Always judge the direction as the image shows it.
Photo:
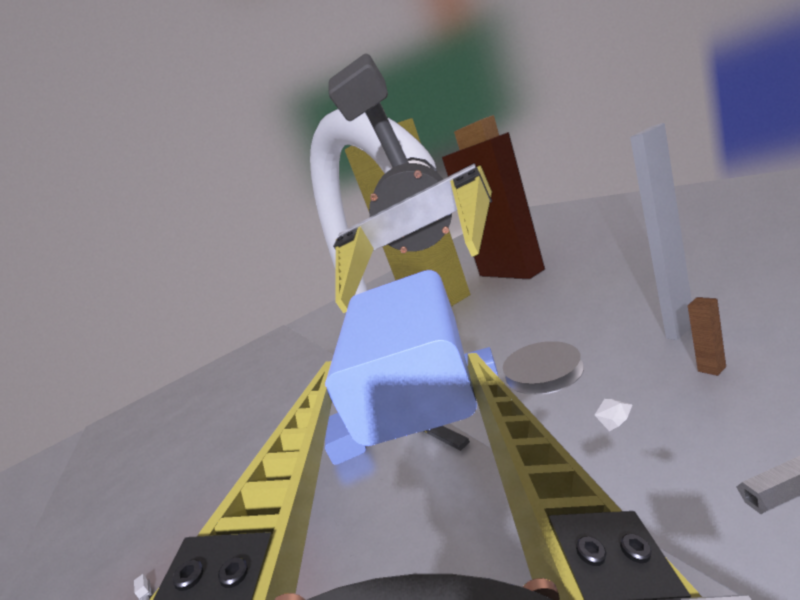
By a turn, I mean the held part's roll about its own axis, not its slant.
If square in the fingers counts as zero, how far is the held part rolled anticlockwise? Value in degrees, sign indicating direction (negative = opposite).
17.7

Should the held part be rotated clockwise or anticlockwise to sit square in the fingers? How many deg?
Clockwise, 17.7°

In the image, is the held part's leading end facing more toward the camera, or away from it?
Away
